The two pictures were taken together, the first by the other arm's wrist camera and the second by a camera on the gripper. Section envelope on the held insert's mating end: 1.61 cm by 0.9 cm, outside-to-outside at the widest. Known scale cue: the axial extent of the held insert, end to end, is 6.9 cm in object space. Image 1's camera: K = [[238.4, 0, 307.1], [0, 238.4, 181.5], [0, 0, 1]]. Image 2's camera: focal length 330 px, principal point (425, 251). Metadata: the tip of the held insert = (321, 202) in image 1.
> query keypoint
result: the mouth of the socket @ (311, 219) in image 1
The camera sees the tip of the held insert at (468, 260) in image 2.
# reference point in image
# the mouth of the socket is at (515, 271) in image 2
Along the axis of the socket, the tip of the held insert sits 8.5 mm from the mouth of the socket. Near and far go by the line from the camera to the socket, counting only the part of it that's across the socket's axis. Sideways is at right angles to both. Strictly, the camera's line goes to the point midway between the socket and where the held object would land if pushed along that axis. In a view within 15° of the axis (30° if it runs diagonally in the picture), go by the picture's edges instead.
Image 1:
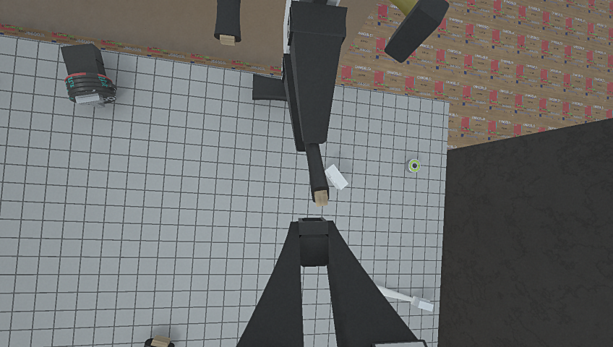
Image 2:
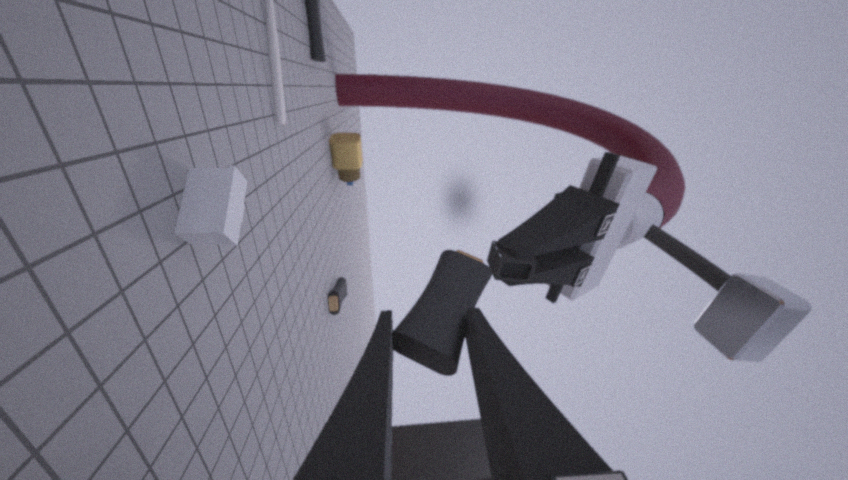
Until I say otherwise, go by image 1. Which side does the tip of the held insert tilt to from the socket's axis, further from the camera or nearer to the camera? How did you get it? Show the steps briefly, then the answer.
If it were straight, the held insert would be seen about 88° from end-on
It's seen about 111° from end-on
Its back end leans 111 - 88 = 23° further from the camera, so its tip points nearer to the camera
Answer: Nearer

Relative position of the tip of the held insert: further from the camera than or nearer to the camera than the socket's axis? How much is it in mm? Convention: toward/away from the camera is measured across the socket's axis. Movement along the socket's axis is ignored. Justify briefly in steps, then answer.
Image 1: tip at (321, 202), socket at (311, 219)
Image 2: tip at (468, 260), socket at (515, 271)
Let g be the gap along the axis, d the offset away from image 1's camera, and s the offset to the right in image 1
s ≈ 6.6 mm
In image 1 it looks 12.2 mm out along the axis: 0.99 g + 0.11 d = 12.2
In image 2 it looks -20.0 mm across the axis (right is positive): -0.72 d + 0.69 s = -20.0
Solving: g = 8.5 mm, d = 34.1 mm
Answer: Further, 34.1 mm

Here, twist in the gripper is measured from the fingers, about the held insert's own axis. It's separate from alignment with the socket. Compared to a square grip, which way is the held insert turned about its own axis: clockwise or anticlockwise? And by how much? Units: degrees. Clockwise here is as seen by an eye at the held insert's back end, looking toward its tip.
Clockwise, 13°

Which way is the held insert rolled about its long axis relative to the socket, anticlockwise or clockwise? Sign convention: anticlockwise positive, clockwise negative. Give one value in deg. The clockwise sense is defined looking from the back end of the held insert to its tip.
-6

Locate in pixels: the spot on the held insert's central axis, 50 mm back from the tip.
(311, 145)

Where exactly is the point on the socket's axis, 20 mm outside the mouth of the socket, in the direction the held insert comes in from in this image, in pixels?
(311, 185)

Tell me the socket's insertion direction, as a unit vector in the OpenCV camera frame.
[0.02, 1.00, -0.05]

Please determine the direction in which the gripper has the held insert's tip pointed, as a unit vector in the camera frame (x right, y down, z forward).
[0.14, 0.88, -0.45]

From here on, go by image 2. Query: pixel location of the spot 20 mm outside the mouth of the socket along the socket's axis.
(526, 291)

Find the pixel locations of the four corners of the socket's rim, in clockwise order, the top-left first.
(503, 262), (533, 264), (527, 279), (498, 277)

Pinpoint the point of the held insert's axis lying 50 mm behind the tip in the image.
(438, 321)

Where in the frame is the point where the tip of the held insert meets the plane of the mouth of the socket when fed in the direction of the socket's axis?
(465, 252)

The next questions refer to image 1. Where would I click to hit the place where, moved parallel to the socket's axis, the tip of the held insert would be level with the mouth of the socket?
(322, 214)

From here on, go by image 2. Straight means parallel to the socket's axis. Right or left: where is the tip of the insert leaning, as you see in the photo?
right

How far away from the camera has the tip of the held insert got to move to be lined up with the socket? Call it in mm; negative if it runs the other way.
+26.3

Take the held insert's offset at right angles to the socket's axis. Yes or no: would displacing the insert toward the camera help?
No
